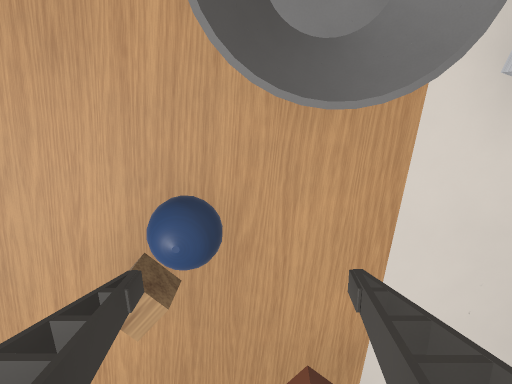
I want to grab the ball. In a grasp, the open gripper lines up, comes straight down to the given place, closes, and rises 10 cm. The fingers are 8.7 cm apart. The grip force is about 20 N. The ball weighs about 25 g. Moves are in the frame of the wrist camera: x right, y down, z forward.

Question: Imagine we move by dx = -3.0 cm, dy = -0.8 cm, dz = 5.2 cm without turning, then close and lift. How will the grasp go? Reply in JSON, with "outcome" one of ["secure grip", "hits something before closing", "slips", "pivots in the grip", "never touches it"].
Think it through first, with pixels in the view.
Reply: Open fingertips: (121, 243) and (270, 242)
Their height above the table: 2.4 cm
Way in: clear.
The fingers overlap it by 1.9 cm from their tips.
Width at the pads: 4.2 cm
Once gripped, the pads press on it about 10° from head-on.
Weight: about 25 g
Center of mass: (185, 232), 0.5 cm horizontally from the middle of where it's gripped
The pads can hold that.
Answer: {"outcome": "secure grip"}

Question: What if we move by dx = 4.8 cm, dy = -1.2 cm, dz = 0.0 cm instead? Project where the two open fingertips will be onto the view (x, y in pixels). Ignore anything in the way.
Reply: (256, 252) and (463, 250)

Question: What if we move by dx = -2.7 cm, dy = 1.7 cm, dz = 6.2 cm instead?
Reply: (134, 281) and (275, 280)

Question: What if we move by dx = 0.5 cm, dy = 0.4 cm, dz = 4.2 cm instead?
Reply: (177, 267) and (335, 266)

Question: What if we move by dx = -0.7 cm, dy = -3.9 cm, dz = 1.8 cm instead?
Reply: (141, 189) and (322, 187)

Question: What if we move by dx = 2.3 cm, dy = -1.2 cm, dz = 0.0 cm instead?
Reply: (195, 252) and (401, 251)

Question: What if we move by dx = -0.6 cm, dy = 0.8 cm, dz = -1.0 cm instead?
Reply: (118, 308) and (339, 307)

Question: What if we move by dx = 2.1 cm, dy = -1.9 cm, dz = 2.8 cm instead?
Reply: (203, 229) and (375, 228)

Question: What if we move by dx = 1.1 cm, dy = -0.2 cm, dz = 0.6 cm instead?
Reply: (173, 272) and (369, 271)
